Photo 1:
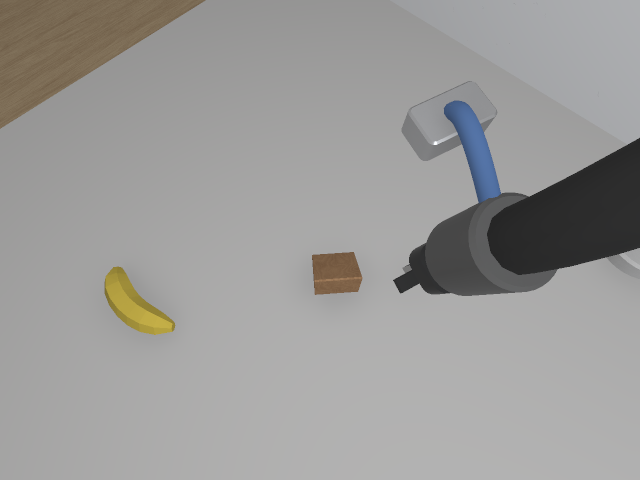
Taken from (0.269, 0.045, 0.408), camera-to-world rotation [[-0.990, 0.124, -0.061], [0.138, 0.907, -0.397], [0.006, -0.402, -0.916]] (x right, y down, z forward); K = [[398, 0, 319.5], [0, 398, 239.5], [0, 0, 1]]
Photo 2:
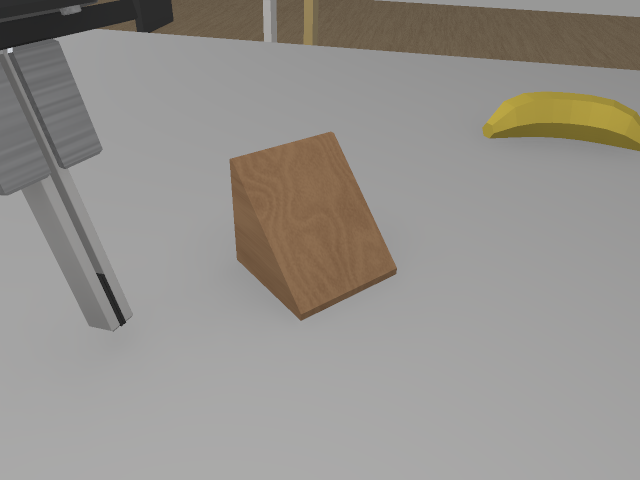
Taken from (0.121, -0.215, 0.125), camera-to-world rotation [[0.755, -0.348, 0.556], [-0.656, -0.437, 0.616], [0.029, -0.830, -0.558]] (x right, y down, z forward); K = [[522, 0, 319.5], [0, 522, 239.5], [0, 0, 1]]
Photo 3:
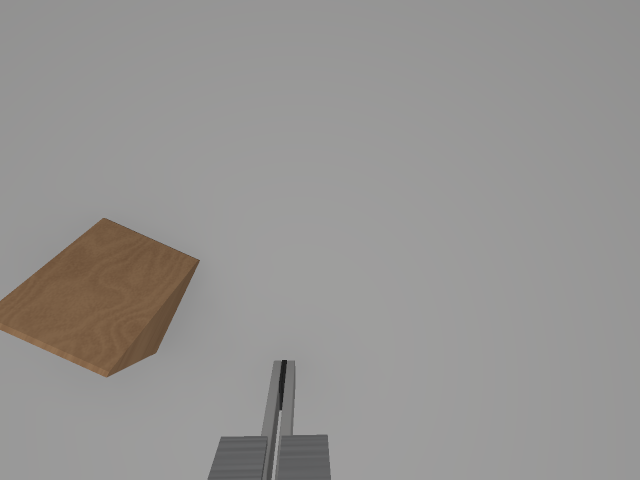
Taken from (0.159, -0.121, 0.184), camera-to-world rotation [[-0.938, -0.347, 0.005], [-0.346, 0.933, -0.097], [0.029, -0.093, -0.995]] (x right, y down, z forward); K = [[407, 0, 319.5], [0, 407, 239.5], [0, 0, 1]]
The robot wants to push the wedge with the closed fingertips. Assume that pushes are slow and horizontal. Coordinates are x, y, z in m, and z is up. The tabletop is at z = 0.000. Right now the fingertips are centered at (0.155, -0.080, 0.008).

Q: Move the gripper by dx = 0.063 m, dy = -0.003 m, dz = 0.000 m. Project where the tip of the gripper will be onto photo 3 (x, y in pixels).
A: (147, 312)

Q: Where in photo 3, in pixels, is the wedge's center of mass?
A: (107, 300)

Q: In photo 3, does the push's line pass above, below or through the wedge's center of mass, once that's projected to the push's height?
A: Through it

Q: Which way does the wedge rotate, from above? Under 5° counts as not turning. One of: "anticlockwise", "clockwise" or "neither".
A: neither
